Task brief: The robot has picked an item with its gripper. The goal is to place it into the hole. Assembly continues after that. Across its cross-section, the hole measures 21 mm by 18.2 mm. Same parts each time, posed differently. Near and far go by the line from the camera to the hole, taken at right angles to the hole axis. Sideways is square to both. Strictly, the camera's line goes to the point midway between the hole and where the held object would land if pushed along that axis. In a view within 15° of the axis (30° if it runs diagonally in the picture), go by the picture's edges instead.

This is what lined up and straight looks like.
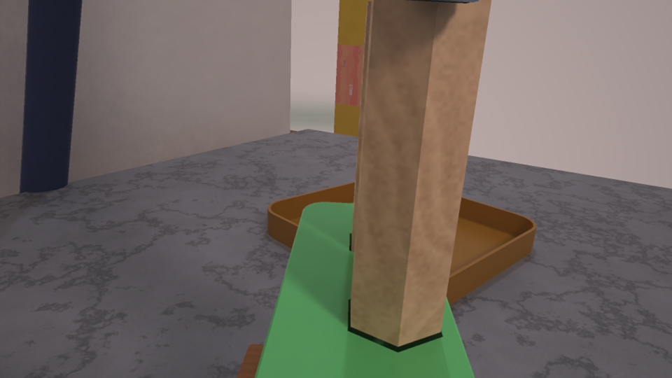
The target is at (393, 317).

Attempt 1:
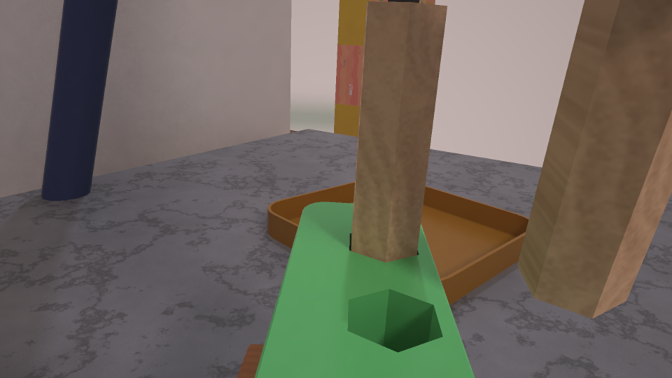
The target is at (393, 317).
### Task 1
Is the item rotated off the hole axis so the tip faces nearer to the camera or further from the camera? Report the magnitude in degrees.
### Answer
9° further

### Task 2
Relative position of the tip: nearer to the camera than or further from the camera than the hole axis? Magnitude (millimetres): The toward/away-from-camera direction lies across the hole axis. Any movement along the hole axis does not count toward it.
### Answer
14 mm further
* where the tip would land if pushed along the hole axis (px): (558, 321)

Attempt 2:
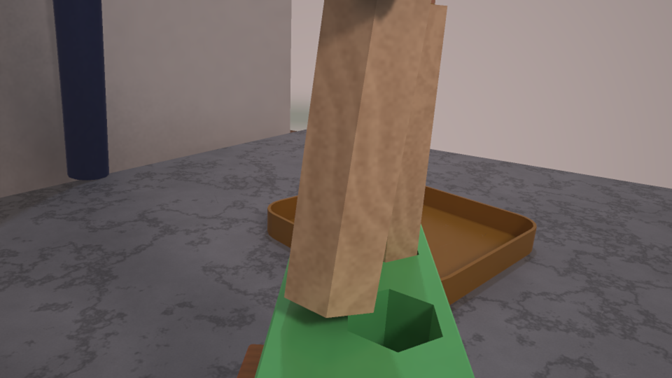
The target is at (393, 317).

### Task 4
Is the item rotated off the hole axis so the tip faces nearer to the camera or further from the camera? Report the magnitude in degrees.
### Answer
7° nearer
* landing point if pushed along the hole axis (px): (330, 311)

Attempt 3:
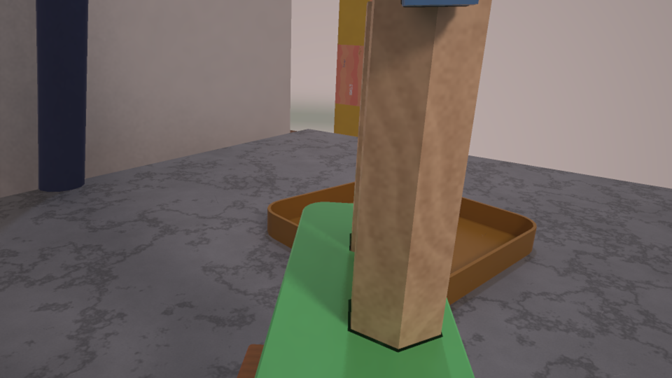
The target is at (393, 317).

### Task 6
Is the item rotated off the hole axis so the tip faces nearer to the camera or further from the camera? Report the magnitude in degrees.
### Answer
0°

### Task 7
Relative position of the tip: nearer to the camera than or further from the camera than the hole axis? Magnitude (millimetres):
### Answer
0 mm
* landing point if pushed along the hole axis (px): (393, 316)

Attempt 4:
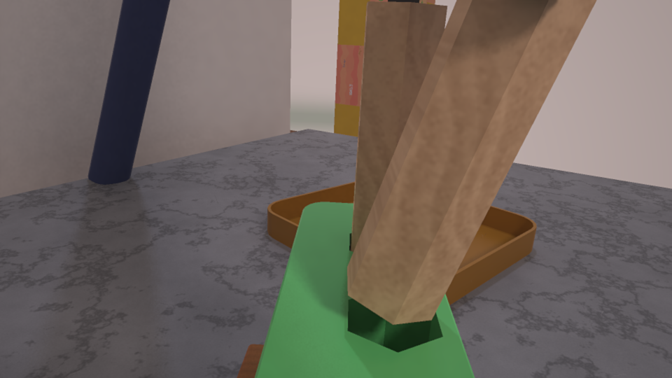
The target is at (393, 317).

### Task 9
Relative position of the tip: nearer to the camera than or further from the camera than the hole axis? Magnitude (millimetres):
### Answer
1 mm further
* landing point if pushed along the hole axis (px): (385, 312)

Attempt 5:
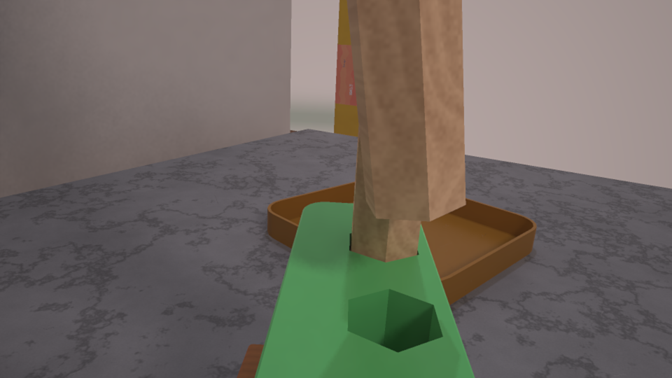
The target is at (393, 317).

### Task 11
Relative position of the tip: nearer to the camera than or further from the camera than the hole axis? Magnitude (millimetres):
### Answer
6 mm further
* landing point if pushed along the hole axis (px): (402, 302)

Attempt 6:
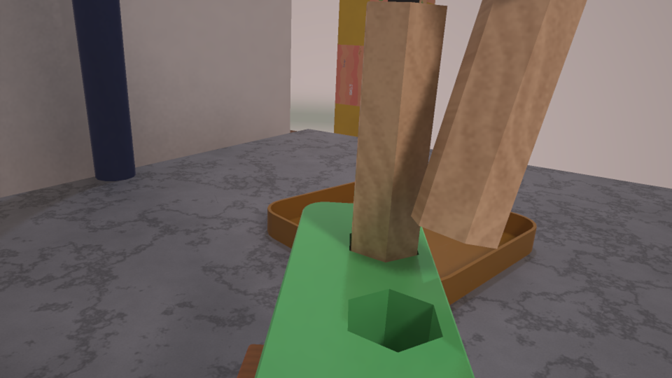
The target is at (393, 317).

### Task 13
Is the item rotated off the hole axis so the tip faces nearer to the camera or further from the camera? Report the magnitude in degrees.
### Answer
14° nearer

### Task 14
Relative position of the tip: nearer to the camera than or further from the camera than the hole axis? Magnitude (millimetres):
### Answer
15 mm further
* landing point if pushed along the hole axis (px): (443, 286)

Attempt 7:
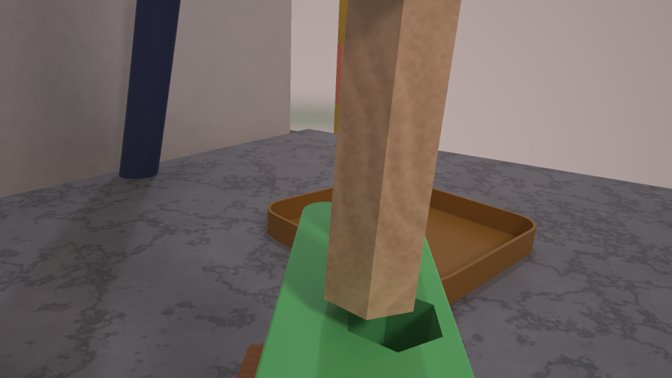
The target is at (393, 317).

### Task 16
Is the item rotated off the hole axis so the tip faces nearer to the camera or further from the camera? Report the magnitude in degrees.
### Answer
2° nearer

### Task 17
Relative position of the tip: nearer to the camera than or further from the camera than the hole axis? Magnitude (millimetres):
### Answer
1 mm further
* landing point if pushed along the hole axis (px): (368, 310)
